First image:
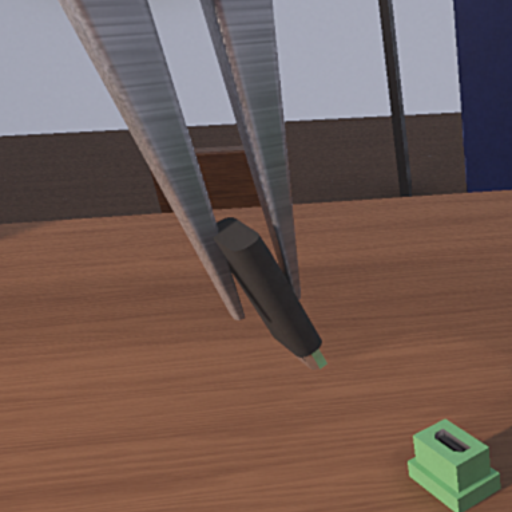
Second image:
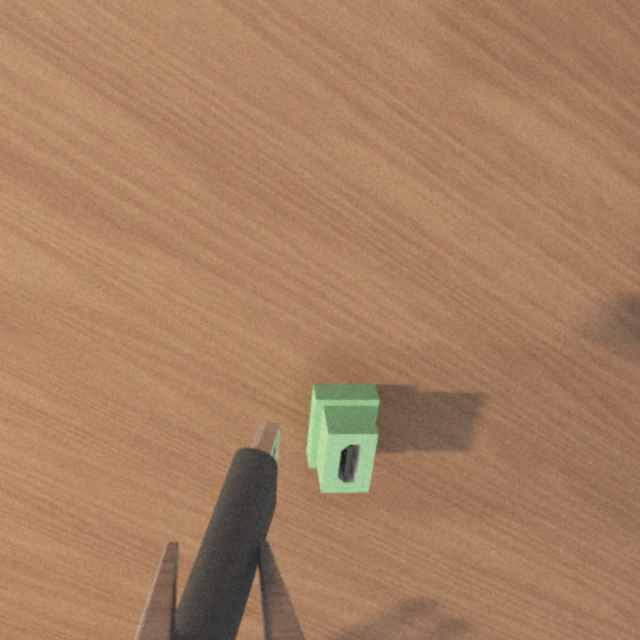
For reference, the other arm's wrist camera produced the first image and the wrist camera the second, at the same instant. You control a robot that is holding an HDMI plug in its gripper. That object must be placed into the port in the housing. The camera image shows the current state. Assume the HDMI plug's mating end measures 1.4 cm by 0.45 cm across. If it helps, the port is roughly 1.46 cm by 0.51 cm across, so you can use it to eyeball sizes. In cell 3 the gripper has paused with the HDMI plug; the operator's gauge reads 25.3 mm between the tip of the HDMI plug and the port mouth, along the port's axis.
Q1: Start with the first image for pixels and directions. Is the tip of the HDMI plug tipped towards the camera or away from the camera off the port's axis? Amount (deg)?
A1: Away, 15 degrees

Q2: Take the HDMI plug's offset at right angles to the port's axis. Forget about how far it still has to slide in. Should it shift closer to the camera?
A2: Yes

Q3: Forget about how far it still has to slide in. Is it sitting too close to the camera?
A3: No

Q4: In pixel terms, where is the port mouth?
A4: [450, 441]

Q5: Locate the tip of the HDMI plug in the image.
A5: [309, 359]

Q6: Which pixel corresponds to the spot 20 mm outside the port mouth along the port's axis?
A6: [444, 386]

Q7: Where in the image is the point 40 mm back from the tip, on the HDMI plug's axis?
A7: [250, 261]

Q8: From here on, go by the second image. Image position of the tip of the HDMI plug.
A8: [268, 442]

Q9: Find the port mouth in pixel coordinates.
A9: [348, 464]

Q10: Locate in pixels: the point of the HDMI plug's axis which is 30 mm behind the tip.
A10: [223, 576]

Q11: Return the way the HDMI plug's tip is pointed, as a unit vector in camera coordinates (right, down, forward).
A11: [0.32, -0.59, 0.74]

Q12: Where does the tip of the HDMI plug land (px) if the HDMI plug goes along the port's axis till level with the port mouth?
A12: [261, 359]

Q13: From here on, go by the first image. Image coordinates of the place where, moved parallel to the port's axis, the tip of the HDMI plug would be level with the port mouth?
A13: [322, 427]
